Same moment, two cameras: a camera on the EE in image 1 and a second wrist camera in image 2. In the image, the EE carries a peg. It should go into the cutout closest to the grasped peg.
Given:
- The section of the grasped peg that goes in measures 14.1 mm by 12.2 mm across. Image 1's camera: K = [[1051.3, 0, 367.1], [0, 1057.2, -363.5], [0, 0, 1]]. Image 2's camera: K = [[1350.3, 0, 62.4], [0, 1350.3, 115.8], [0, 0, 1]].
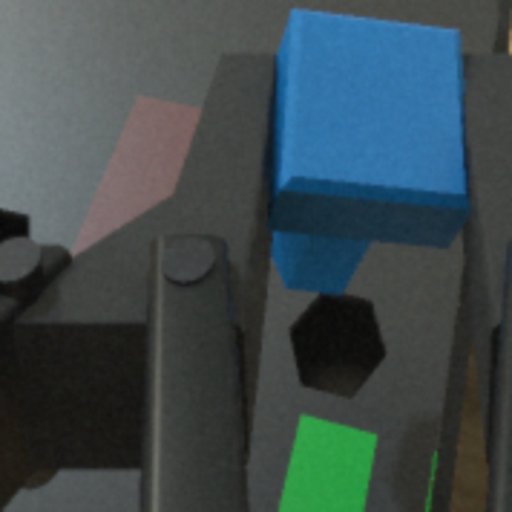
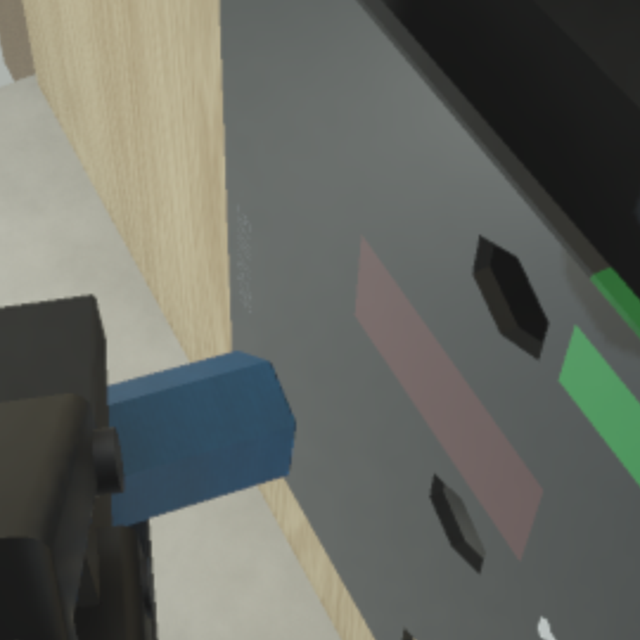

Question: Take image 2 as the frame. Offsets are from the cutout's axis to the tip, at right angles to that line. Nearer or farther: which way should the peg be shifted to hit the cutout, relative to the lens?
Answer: Nearer

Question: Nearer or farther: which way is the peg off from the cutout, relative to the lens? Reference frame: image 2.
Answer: Farther

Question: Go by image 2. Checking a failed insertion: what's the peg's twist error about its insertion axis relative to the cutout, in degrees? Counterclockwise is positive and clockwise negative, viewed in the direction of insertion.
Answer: 13°

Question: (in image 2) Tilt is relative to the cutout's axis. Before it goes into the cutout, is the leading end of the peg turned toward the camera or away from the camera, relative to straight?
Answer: away

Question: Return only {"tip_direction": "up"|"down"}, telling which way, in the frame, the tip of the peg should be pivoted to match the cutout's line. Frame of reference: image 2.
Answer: {"tip_direction": "up"}

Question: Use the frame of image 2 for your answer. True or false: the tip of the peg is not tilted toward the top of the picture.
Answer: True

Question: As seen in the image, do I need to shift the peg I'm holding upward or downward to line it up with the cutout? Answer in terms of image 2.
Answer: upward
